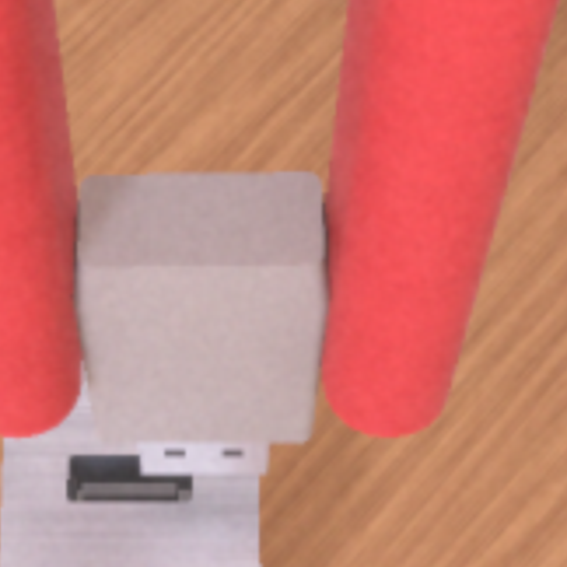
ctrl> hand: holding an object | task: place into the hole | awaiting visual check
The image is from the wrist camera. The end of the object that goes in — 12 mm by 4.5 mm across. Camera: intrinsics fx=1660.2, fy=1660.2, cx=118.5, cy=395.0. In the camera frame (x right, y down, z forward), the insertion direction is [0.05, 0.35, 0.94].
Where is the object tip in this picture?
(204, 453)
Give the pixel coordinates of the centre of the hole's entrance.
(129, 478)
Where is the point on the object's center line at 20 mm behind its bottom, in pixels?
(202, 363)
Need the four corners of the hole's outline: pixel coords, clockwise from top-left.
(67, 455), (191, 455), (191, 502), (66, 502)
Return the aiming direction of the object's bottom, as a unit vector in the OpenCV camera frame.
[0.05, 0.41, 0.91]
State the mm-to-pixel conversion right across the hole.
10.0
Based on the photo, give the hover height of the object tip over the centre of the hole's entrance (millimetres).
8
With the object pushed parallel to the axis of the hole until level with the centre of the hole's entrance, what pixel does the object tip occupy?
(204, 479)
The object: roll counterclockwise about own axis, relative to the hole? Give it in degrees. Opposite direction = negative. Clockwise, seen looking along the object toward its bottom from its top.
0
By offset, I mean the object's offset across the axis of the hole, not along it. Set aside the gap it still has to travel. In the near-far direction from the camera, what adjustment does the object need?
Move it farther from the camera.
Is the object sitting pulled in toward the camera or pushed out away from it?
Pulled in toward the camera, 1 mm.
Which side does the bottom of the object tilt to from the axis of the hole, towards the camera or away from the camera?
Towards
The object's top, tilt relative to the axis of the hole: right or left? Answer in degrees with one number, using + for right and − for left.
0
